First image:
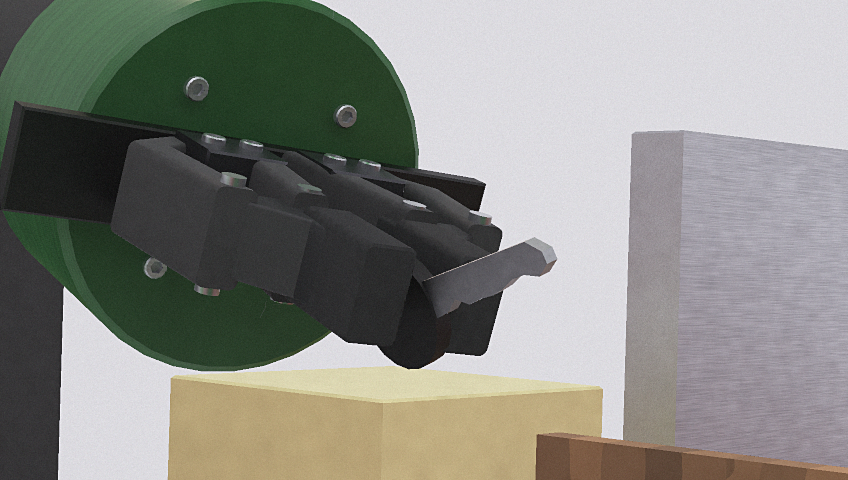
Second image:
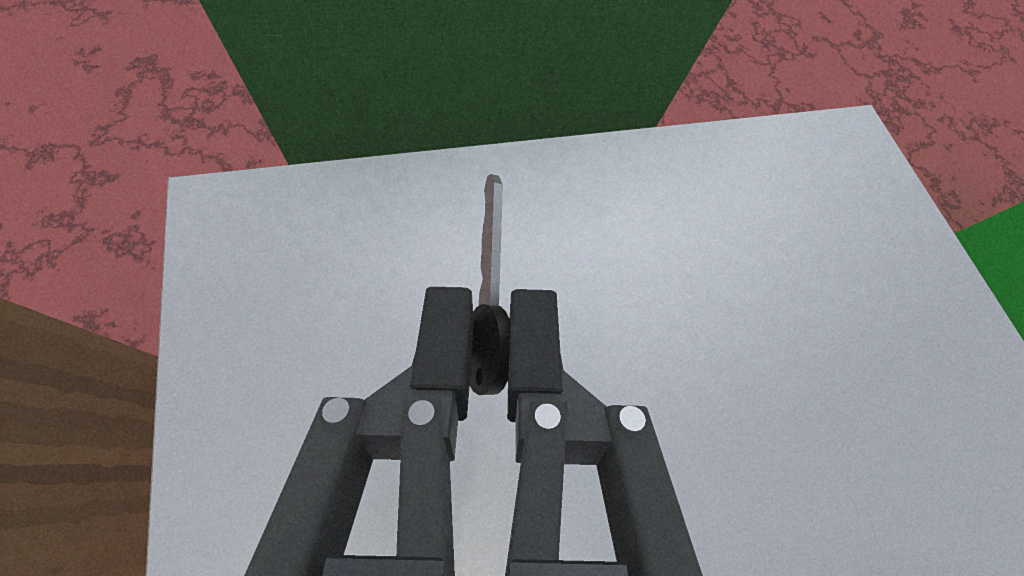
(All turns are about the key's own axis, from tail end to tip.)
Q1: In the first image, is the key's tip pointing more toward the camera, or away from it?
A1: Toward
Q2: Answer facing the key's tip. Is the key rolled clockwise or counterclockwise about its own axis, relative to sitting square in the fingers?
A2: Counterclockwise
